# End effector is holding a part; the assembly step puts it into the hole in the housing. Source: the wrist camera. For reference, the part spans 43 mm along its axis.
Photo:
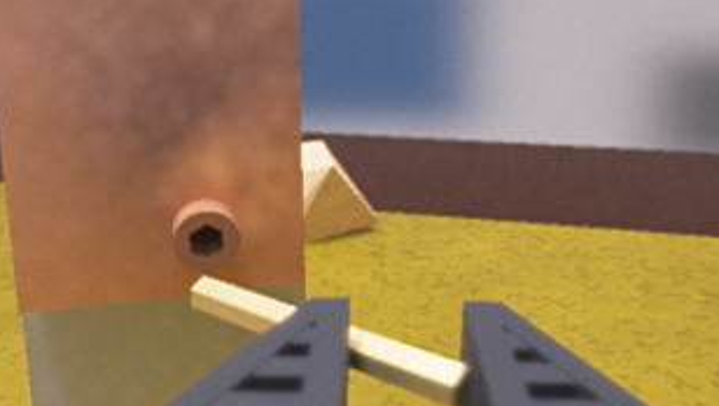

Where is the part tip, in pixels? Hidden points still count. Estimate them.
(203, 293)
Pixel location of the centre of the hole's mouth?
(206, 241)
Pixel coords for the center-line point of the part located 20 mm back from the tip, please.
(304, 330)
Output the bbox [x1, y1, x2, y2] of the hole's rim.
[189, 224, 224, 259]
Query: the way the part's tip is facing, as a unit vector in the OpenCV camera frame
[-0.77, -0.10, 0.63]
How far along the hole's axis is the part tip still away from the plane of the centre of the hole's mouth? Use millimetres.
11.9 mm
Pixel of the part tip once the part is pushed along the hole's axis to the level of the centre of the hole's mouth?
(200, 262)
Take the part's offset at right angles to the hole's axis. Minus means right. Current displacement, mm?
1.4 mm
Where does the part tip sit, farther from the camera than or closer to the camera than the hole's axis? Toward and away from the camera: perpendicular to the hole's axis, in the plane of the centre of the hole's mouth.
Farther
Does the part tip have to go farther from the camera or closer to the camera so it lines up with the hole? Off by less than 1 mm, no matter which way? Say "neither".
Closer
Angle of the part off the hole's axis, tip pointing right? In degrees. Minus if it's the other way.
-34
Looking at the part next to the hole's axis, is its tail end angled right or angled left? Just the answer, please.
Right
